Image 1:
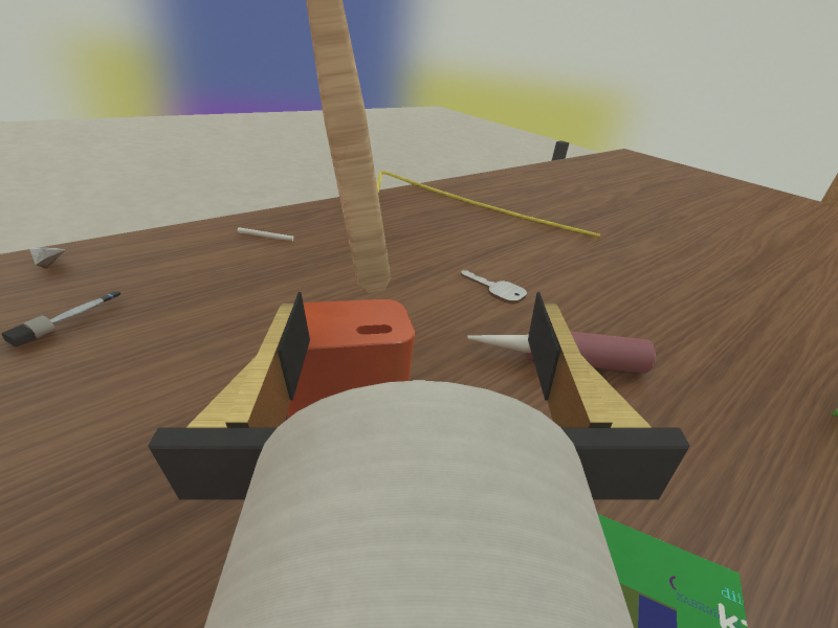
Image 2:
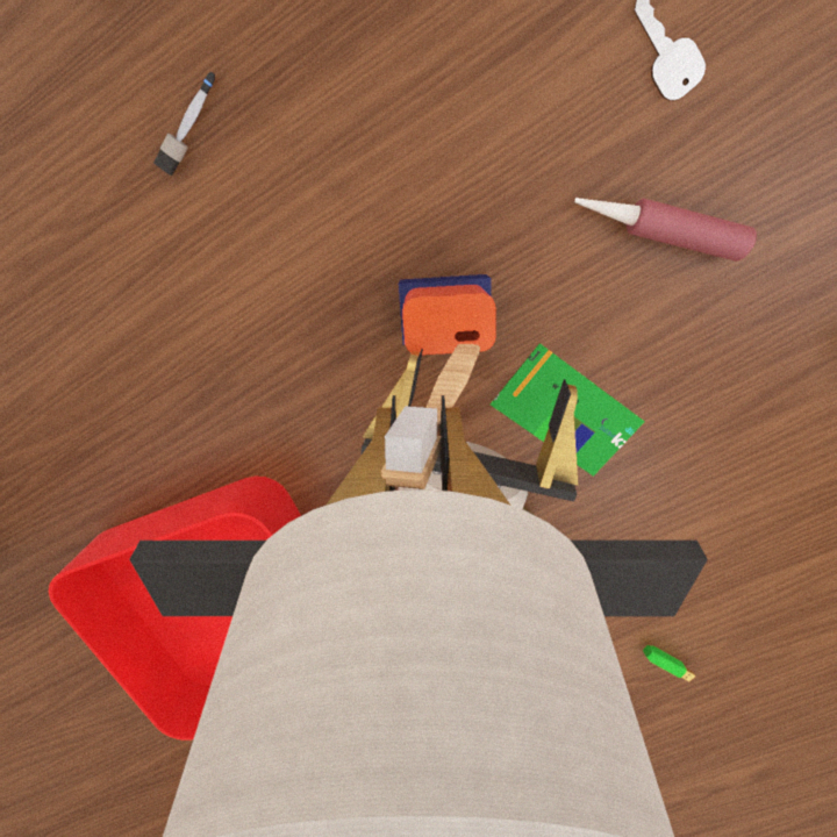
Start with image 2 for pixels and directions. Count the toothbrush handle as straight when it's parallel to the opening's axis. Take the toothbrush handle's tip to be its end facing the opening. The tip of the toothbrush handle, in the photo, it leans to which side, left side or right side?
right
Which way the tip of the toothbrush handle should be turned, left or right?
It should be turned to the left.
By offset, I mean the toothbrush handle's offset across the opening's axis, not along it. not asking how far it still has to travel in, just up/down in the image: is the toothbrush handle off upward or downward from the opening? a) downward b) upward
a
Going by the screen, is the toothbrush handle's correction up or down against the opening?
The correction is up on the screen.
